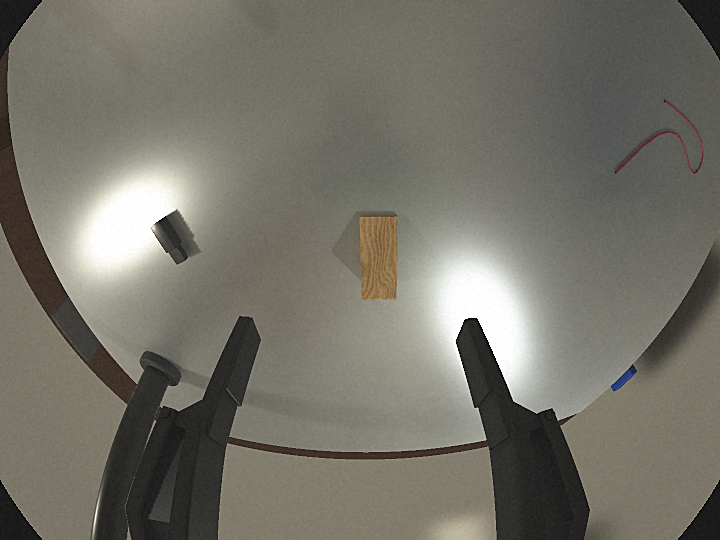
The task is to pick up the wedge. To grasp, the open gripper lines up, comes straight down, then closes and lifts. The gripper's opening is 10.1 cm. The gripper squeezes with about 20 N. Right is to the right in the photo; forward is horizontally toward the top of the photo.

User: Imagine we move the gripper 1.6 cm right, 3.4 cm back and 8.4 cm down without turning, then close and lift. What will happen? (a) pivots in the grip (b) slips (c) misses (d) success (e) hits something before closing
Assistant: c

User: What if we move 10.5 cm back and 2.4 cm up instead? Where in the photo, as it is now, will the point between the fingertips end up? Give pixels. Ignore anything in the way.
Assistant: (358, 442)

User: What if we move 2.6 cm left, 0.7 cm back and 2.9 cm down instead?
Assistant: (314, 301)

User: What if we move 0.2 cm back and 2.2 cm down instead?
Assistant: (358, 303)

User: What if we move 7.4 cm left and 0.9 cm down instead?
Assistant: (223, 314)

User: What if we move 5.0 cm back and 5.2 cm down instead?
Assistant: (358, 322)

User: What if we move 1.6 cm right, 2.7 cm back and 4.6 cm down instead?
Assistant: (382, 305)

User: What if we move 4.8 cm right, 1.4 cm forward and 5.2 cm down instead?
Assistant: (436, 250)

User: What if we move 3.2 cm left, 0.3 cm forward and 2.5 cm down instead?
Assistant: (300, 292)
